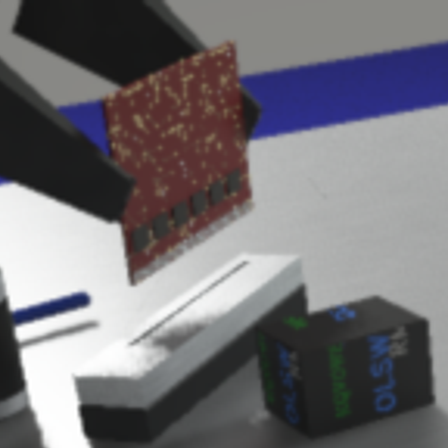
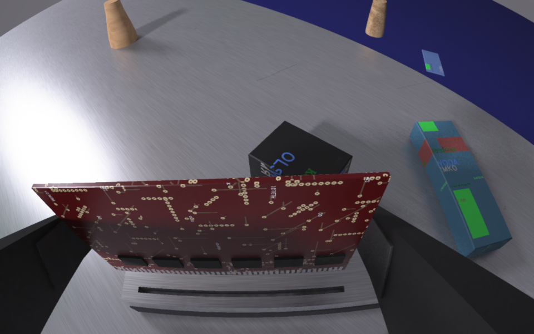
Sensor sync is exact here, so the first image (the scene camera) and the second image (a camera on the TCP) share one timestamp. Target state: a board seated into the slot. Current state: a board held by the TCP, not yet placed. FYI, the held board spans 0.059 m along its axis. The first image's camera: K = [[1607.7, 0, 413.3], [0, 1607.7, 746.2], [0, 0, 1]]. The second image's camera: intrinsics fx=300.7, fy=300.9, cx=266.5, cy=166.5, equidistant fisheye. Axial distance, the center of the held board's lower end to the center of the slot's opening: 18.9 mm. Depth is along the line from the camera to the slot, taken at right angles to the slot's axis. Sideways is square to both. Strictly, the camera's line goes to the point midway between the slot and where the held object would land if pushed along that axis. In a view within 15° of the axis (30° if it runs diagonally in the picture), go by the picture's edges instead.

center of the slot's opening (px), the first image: [191, 301]
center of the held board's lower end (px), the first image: [195, 245]
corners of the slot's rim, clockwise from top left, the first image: [125, 345], [242, 262], [249, 262], [133, 346]
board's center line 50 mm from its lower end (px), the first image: [175, 94]
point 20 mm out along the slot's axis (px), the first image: [182, 244]
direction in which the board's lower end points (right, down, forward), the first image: [0.06, 0.83, 0.55]
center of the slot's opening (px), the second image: [237, 294]
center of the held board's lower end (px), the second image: [224, 273]
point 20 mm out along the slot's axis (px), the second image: [230, 281]
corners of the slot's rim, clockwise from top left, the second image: [140, 286], [341, 286], [342, 292], [139, 292]
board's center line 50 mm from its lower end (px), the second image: [191, 203]
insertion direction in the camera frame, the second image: [0.03, 0.62, 0.79]
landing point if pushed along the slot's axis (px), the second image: [231, 286]
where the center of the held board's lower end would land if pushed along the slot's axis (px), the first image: [203, 299]
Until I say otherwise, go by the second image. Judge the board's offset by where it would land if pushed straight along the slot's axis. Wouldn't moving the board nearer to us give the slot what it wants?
Yes
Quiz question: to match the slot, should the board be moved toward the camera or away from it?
Toward it
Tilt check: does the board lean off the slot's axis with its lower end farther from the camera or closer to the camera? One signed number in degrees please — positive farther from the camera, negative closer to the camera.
-1
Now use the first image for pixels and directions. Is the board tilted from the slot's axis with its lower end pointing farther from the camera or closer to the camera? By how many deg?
0°
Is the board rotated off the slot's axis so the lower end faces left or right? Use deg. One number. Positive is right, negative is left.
-1
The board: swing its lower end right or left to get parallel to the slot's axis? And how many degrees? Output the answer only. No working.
right, 1°
